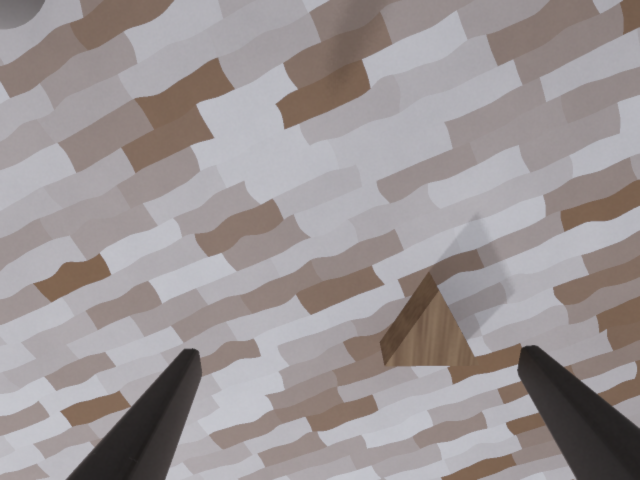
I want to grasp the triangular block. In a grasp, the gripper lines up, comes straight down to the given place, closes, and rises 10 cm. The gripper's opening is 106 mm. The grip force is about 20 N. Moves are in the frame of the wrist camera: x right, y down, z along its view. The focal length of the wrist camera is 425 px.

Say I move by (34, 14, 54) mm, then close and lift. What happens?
It's held firmly, and lifts cleanly.
